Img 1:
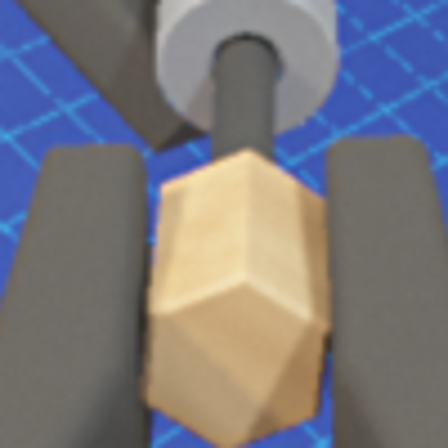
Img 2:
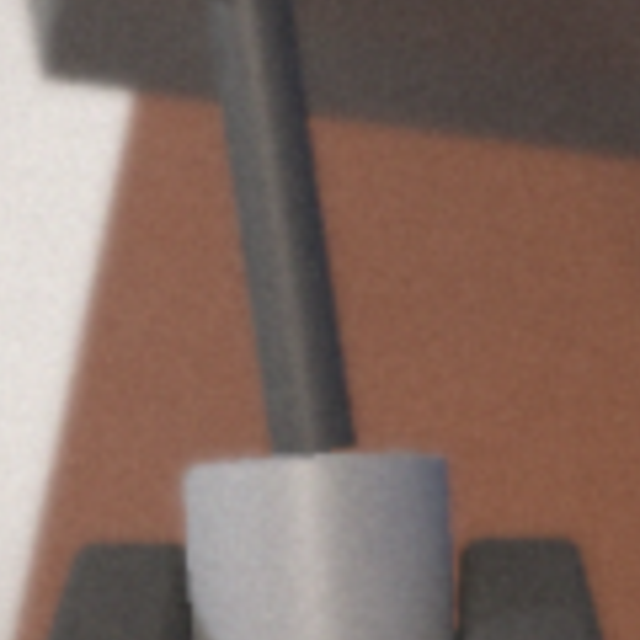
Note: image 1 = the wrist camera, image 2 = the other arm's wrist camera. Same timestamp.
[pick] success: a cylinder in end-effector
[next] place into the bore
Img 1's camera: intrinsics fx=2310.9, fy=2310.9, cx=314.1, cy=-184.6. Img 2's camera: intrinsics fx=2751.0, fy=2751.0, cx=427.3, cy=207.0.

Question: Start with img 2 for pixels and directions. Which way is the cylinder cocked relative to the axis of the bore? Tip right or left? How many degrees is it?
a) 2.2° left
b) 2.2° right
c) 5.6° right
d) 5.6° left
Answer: c

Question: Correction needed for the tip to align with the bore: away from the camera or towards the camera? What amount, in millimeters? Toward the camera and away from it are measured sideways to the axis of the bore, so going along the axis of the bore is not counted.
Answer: 0.1 mm away

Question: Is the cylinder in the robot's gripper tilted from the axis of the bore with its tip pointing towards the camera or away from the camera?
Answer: Away

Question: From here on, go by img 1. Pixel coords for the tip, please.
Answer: [245, 67]

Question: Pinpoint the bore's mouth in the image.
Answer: [246, 65]

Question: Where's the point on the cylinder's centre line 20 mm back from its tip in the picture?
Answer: [242, 173]

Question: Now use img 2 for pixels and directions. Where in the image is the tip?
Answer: [314, 453]

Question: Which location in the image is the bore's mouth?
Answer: [316, 461]

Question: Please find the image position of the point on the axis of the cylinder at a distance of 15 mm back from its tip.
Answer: [278, 203]

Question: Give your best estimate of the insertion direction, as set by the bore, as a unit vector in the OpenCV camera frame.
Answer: [0.05, 0.99, -0.14]

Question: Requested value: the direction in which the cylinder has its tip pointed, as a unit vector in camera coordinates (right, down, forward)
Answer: [0.15, 0.99, -0.05]

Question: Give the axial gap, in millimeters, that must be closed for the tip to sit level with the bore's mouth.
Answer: 0.5 mm

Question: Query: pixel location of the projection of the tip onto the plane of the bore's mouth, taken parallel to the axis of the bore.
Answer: [315, 461]

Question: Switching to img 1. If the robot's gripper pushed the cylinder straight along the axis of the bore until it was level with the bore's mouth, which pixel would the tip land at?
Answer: [245, 64]
